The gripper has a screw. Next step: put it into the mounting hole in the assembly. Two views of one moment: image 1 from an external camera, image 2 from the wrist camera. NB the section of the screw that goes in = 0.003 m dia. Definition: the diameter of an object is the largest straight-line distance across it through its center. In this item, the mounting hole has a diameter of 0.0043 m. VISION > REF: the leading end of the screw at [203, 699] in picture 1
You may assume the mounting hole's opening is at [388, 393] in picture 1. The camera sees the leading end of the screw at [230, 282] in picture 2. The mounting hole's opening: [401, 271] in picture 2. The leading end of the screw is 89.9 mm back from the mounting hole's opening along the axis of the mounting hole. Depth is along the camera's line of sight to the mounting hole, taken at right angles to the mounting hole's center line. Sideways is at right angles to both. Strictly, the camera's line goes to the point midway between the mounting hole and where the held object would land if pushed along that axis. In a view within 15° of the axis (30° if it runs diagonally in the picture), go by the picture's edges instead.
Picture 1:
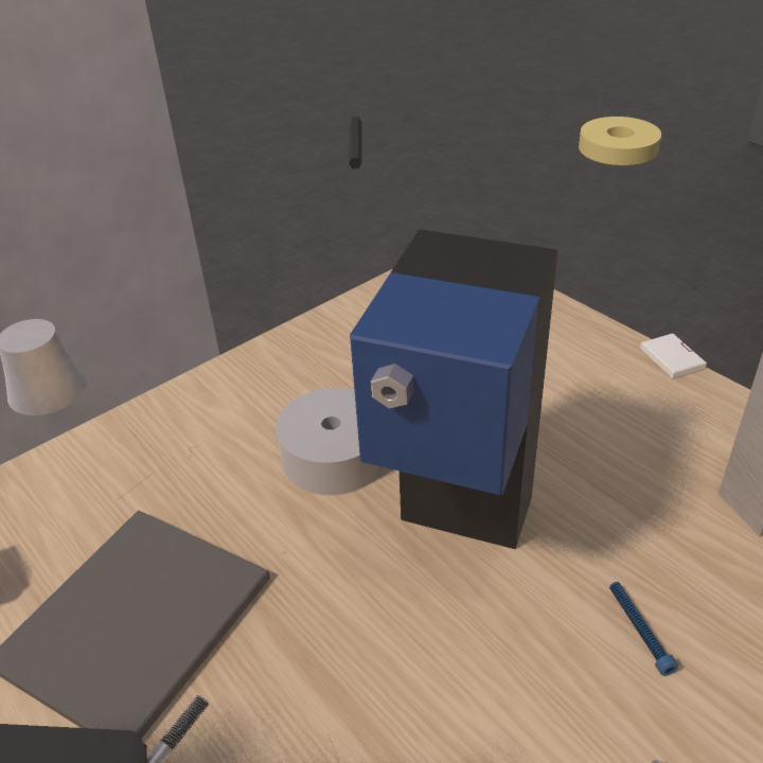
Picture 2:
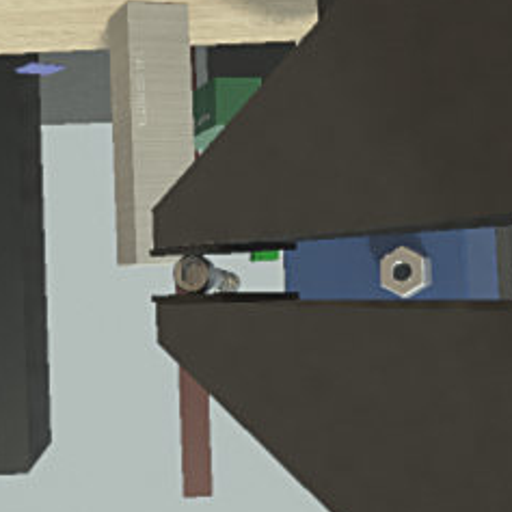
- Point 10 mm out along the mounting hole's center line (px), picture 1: [374, 418]
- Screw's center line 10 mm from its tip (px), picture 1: [165, 747]
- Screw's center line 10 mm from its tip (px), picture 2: [211, 278]
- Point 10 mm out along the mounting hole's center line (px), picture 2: [387, 272]
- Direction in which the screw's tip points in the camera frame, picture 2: [0.32, 0.11, 0.94]
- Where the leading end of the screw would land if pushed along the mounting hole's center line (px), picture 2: [413, 272]
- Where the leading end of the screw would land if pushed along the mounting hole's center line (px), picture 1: [378, 391]

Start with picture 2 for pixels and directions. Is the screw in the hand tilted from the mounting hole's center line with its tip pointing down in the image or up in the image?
Down

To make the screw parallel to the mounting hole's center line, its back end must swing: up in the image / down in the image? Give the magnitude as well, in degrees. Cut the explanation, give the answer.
4° down

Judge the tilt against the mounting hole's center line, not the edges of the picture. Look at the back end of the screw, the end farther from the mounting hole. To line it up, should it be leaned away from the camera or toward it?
Away

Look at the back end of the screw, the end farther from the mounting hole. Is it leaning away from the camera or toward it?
Toward it

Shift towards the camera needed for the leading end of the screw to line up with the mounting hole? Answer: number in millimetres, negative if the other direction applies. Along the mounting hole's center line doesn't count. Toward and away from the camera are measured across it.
-2.7
